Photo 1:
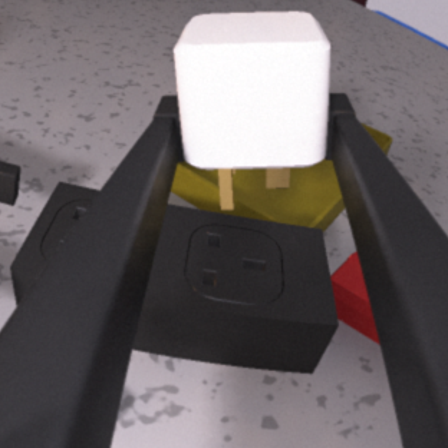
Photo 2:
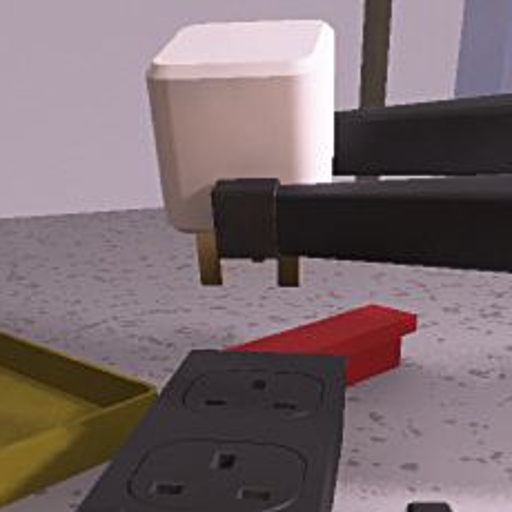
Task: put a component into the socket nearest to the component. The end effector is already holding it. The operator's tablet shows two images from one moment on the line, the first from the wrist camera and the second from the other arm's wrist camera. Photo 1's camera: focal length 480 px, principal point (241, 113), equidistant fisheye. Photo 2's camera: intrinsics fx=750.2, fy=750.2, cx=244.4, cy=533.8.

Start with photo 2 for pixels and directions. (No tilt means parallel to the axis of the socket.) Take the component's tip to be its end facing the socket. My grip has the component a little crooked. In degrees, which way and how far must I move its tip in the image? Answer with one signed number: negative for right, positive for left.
3°
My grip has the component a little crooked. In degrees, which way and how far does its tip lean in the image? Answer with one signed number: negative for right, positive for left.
-3°
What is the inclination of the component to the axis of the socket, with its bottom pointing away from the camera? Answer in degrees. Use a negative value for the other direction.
13
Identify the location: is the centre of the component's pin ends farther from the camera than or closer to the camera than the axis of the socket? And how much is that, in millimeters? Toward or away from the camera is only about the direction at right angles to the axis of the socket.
0 mm
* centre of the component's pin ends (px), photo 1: (256, 186)
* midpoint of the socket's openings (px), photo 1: (235, 261)
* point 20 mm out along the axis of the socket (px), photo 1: (245, 223)
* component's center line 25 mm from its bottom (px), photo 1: (254, 122)
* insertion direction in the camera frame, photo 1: [-0.19, 0.88, 0.43]
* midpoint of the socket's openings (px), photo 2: (254, 392)
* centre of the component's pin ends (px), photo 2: (256, 268)
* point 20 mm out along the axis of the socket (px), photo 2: (253, 330)
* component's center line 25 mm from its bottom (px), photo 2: (251, 179)
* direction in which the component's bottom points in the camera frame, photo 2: [0.07, 0.70, 0.71]
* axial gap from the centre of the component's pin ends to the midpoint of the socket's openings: 38 mm
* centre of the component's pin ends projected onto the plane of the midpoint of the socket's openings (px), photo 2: (257, 392)
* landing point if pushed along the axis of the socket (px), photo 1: (235, 263)
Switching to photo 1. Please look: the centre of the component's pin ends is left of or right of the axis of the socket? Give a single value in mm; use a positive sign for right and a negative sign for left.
0
